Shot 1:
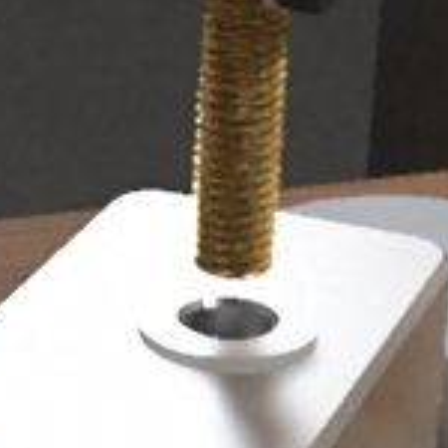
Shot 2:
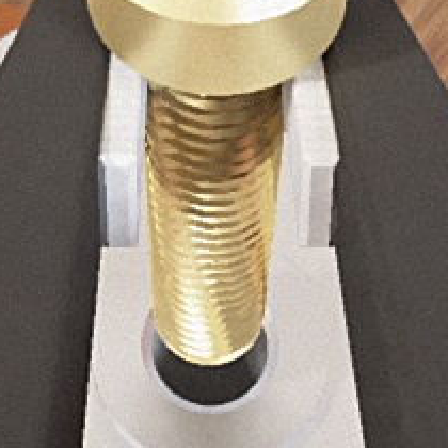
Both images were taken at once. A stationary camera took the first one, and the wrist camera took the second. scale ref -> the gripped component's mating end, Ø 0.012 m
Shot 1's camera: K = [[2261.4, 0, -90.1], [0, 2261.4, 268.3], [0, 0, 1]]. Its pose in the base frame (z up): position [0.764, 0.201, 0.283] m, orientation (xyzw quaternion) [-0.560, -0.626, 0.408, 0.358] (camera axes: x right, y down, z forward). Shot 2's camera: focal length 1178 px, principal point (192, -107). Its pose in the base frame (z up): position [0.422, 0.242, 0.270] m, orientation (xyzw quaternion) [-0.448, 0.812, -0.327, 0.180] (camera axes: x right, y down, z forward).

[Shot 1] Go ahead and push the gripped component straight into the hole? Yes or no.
Yes. It's lined up and straight, so slide it straight in.
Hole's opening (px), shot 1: (227, 317)
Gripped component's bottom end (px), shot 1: (232, 265)
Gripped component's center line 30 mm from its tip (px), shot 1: (243, 65)
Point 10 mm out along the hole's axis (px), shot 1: (231, 253)
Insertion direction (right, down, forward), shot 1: [0.01, 0.91, 0.41]
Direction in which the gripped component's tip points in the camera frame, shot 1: [0.01, 0.91, 0.41]
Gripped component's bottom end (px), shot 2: (208, 310)
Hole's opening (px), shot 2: (209, 342)
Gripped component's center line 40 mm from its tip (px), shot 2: (214, 93)
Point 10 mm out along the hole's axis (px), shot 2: (211, 302)
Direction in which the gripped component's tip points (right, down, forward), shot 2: [0.00, 0.69, 0.72]
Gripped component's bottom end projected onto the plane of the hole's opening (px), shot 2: (208, 343)
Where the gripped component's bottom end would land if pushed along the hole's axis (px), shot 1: (229, 317)
